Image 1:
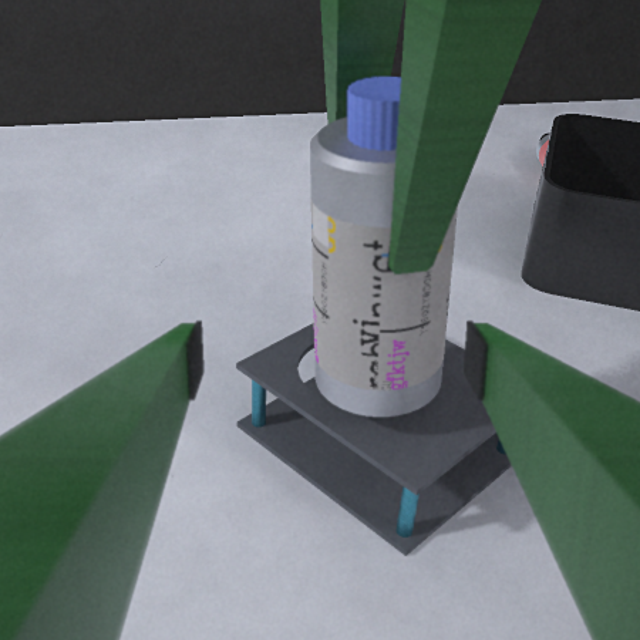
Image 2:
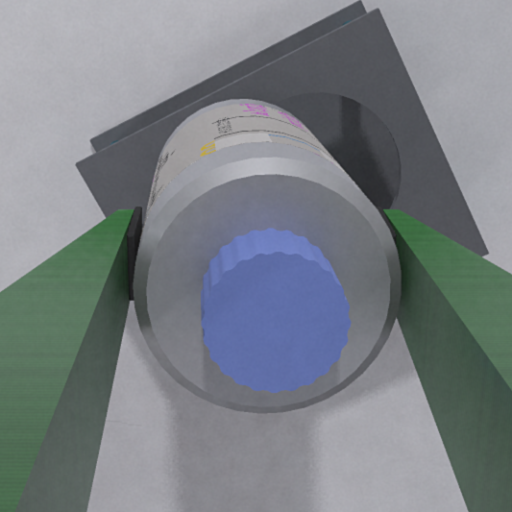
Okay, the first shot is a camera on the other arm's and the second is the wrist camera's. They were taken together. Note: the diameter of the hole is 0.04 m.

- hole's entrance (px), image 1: [357, 368]
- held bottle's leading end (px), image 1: [377, 380]
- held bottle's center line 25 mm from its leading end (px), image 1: [380, 313]
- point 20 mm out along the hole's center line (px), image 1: [362, 318]
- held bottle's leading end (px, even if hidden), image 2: [241, 184]
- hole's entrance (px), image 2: [315, 177]
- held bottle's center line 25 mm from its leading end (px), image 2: [247, 209]
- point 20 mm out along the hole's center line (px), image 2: [325, 201]
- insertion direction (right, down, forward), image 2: [-0.01, -0.31, 0.95]
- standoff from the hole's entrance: 0.009 m
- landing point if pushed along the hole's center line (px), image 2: [240, 174]
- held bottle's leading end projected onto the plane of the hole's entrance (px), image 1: [375, 402]
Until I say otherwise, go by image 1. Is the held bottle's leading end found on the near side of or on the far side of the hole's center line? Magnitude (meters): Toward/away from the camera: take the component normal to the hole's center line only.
near side, 0.016 m
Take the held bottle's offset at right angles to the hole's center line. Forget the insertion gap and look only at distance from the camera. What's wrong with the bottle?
Too close to the camera.
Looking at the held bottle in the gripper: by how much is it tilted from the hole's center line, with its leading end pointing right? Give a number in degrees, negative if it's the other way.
3.8
